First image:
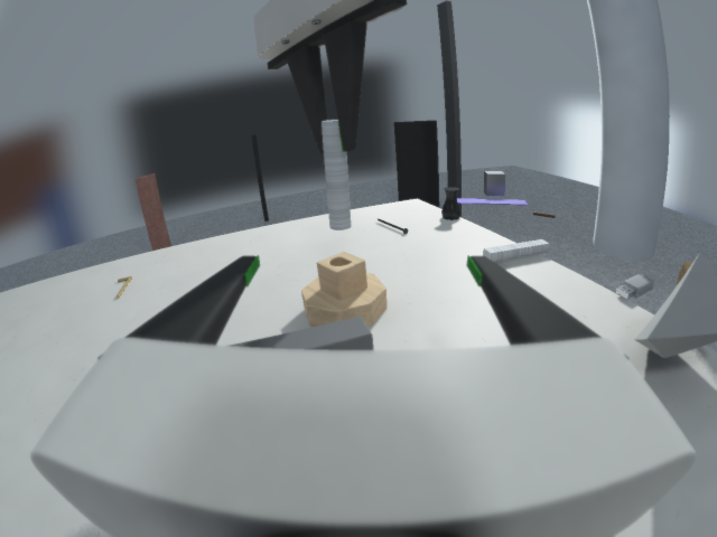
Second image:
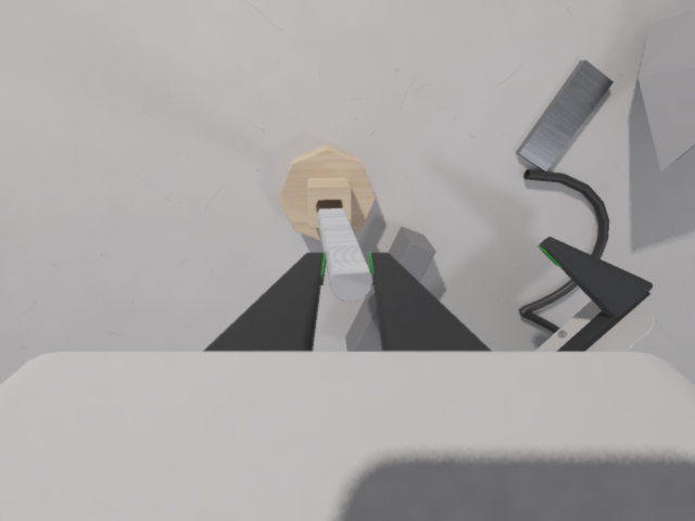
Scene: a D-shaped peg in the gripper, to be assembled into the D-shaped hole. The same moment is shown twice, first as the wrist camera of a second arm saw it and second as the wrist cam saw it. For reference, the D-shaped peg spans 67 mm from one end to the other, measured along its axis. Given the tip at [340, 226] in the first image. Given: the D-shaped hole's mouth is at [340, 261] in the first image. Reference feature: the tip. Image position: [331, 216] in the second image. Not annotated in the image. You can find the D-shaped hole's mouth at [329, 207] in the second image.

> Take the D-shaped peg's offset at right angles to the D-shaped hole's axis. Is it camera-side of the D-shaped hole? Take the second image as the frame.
Yes.
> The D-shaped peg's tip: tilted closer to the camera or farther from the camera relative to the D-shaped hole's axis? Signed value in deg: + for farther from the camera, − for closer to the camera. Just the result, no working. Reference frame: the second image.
-1
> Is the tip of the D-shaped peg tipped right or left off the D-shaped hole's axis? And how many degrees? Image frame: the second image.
left, 3 degrees
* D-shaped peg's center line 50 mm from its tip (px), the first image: [335, 148]
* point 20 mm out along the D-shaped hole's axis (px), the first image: [337, 232]
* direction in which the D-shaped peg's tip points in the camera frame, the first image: [0.04, 0.89, 0.45]
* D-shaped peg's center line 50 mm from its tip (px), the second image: [345, 261]
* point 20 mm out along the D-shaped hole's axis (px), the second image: [331, 220]
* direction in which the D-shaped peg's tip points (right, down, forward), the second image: [-0.14, -0.44, 0.89]
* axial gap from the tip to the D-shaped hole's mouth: 23.0 mm
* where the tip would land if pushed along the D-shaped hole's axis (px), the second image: [329, 202]
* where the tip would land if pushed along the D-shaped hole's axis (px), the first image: [344, 259]
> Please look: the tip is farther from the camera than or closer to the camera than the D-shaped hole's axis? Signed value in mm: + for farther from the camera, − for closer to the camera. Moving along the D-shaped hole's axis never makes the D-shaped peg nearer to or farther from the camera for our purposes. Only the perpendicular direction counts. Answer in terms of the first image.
1.6
